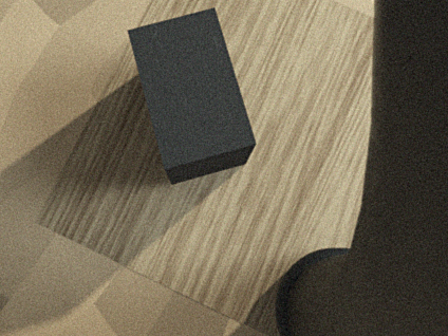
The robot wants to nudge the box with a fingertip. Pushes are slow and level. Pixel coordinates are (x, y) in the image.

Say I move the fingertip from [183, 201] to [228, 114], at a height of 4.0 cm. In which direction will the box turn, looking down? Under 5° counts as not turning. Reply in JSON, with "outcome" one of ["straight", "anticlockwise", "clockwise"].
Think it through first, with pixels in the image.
In the image, it goes mostly up.
The center of mass is at [191, 103].
The push's line passes right of the center of mass.
Pushing up, right of the center of mass, turns it counterclockwise.
Answer: {"outcome": "anticlockwise"}
